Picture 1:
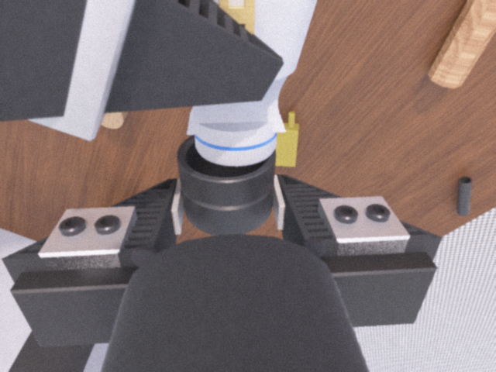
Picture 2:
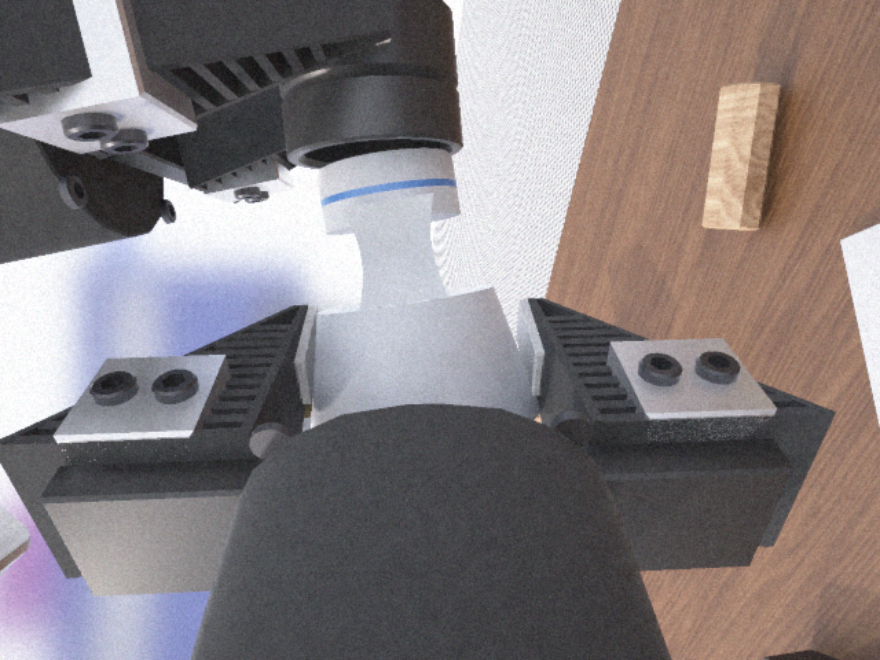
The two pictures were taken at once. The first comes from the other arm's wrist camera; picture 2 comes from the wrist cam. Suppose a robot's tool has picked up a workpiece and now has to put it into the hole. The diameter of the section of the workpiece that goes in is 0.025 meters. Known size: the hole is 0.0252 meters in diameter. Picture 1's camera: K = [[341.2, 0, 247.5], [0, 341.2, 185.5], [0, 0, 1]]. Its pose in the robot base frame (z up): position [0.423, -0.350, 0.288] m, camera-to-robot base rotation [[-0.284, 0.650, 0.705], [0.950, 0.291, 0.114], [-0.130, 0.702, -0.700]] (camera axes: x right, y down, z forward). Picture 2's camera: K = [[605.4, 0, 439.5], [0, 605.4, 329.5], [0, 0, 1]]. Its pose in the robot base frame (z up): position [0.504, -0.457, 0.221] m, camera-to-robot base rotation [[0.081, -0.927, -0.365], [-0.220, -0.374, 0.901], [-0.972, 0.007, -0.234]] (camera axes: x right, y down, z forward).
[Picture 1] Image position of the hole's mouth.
[226, 150]

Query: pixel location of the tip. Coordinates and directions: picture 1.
[236, 145]

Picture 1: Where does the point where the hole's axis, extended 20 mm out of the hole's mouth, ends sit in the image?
[224, 89]

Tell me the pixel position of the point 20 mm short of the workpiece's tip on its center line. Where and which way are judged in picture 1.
[234, 82]

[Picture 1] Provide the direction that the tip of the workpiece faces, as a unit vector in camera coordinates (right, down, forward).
[0.00, 0.82, 0.58]

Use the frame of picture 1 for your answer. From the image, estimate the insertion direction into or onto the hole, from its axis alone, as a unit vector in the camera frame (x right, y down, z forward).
[-0.01, 0.77, 0.63]

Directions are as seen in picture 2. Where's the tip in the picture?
[384, 163]

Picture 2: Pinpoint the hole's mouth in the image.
[376, 156]

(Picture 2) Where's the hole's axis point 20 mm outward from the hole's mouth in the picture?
[387, 269]

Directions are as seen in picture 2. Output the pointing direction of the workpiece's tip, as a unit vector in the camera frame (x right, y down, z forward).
[-0.15, -0.98, -0.11]

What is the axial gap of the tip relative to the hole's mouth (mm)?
1.0

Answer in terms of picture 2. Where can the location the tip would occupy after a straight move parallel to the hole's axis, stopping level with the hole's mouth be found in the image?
[383, 158]

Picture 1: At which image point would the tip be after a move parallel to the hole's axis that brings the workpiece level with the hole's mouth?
[236, 148]

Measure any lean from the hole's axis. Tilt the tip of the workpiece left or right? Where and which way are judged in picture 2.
Right

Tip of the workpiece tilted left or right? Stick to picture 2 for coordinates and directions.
Left

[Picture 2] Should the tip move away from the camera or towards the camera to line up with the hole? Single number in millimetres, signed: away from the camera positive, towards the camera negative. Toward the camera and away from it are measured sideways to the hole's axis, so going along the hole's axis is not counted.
-3.0

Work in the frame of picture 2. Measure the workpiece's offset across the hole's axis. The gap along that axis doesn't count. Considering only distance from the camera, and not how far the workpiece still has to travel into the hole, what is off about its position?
It is too far from the camera
